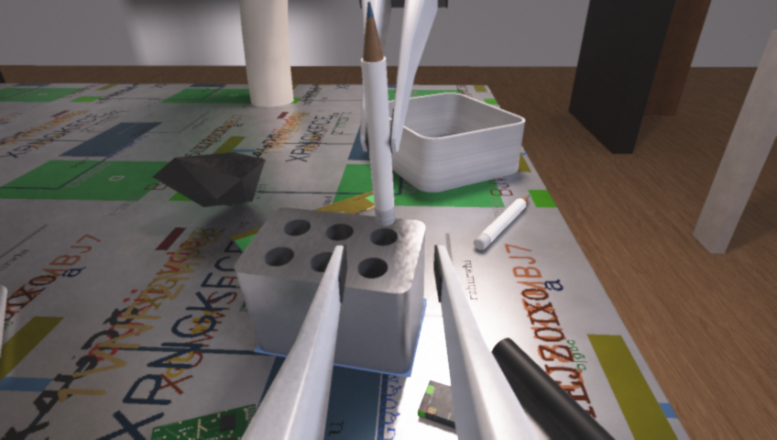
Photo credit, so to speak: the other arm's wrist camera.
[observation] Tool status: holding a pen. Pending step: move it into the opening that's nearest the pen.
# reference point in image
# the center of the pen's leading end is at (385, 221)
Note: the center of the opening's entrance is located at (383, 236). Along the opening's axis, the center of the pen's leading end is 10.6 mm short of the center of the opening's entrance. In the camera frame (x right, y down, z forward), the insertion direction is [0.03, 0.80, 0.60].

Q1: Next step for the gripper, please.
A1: It's lined up and straight, so guide it straight in.
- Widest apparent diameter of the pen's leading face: 16 px
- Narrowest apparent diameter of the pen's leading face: 10 px
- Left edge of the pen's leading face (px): (377, 221)
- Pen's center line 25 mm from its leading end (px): (382, 183)
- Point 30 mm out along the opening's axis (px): (381, 192)
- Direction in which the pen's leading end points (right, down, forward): [0.05, 0.79, 0.61]
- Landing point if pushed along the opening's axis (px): (386, 236)
